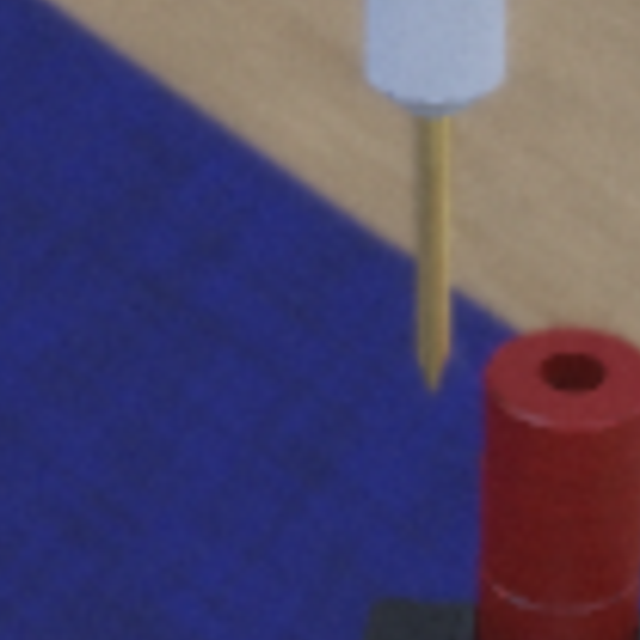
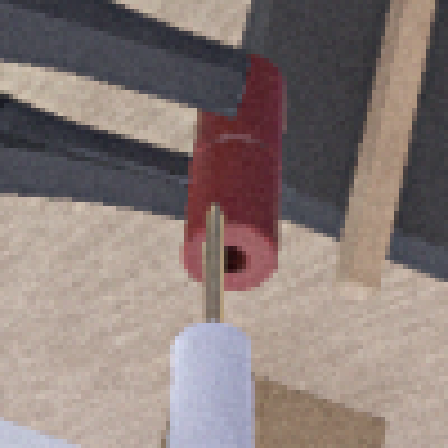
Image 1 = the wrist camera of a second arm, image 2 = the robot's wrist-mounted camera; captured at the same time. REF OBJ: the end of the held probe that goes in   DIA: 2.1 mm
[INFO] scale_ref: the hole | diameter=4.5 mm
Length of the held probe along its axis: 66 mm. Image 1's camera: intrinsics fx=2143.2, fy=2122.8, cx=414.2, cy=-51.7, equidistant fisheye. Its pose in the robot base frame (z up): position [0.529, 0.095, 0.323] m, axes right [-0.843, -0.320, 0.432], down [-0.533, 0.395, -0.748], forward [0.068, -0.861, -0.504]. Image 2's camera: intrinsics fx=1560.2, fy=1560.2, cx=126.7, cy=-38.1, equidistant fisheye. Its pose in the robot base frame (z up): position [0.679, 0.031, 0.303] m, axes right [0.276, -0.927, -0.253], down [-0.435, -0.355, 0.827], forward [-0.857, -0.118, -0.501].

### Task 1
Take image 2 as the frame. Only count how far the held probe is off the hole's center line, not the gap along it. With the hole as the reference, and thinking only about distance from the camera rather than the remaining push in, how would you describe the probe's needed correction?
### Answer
Further from the camera
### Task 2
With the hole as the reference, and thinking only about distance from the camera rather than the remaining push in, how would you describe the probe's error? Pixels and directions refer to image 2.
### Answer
Closer to the camera than the target
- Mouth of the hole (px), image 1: (572, 372)
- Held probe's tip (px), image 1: (431, 392)
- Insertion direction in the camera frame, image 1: [-0.01, 0.91, 0.42]
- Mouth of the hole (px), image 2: (229, 260)
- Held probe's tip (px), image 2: (215, 202)
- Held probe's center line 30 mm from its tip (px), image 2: (211, 405)
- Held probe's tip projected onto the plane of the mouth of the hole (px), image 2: (215, 201)
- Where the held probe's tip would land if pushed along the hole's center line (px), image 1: (431, 394)
